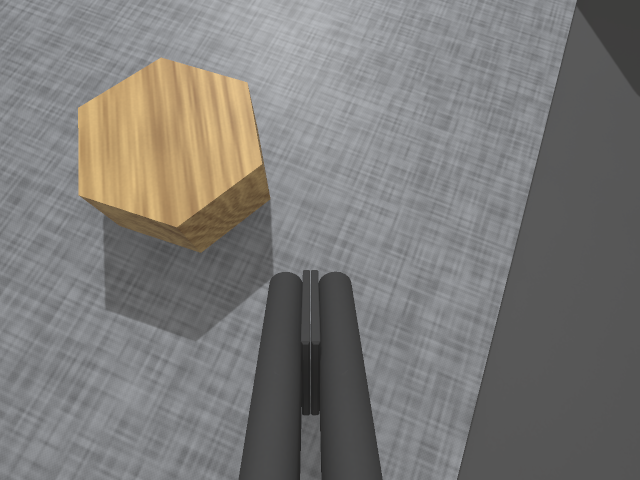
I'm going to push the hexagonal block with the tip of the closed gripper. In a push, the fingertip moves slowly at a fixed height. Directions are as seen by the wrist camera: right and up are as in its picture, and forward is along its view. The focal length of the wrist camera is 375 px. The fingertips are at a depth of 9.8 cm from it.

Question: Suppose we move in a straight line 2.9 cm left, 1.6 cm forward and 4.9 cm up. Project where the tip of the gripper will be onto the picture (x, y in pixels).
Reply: (215, 132)

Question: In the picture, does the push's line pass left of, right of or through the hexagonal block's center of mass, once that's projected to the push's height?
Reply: Right of it

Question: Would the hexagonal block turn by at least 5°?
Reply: Yes

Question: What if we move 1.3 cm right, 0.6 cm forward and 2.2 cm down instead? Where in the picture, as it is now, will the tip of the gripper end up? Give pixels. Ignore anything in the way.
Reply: (357, 379)
